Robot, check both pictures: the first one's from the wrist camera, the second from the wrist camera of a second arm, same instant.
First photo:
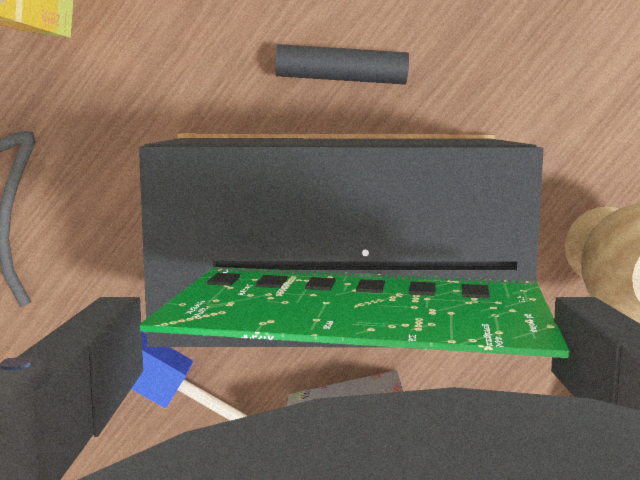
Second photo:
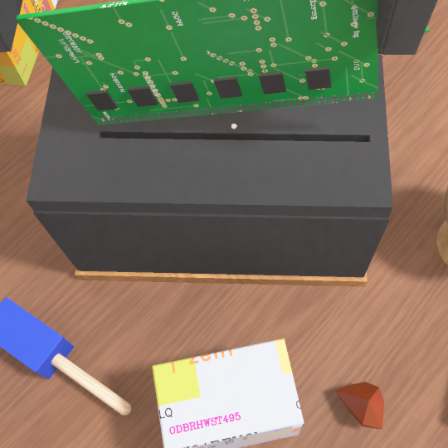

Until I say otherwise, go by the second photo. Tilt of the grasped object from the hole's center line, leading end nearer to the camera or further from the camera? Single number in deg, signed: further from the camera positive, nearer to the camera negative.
+1

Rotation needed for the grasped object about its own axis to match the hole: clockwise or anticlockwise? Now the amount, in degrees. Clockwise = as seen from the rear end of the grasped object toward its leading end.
0°

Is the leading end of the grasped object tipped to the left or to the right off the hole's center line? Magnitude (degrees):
Right, 10°

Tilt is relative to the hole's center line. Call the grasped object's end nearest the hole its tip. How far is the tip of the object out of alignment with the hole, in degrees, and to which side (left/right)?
10 degrees, right
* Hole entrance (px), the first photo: [365, 265]
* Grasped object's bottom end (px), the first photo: [368, 276]
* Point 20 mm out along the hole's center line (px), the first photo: [369, 280]
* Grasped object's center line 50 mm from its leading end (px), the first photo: [344, 335]
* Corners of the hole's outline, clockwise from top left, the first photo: [217, 261], [513, 261], [512, 270], [217, 269]
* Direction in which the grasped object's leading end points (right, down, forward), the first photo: [0.18, -0.20, 0.96]
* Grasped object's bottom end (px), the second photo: [231, 110]
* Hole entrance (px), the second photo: [233, 136]
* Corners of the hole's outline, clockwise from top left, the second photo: [103, 131], [366, 135], [366, 141], [102, 138]
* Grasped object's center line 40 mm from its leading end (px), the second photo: [199, 30]
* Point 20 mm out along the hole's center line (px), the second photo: [231, 102]
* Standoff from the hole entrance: 15.2 mm
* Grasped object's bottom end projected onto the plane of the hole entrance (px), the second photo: [233, 136]
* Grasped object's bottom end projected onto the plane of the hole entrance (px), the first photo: [365, 264]
